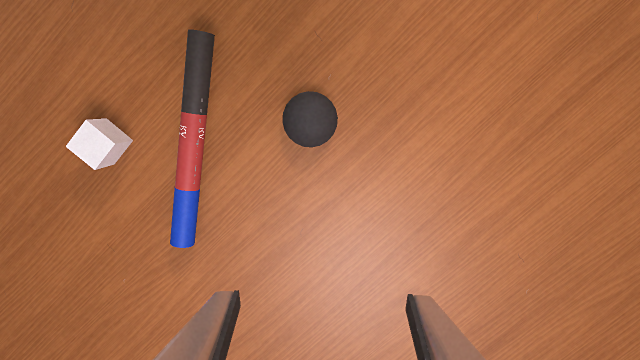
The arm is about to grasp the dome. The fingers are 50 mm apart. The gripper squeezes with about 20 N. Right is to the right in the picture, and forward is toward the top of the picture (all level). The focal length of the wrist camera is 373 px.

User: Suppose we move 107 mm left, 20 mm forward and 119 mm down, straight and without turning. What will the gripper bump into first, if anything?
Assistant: Nothing

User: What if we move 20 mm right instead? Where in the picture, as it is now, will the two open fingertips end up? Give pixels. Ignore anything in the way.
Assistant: [307, 298] and [474, 301]

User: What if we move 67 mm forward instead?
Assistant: [229, 65] and [417, 67]

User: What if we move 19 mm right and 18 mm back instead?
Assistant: [302, 352] and [464, 356]

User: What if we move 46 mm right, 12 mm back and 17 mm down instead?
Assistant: [381, 306] and [525, 309]
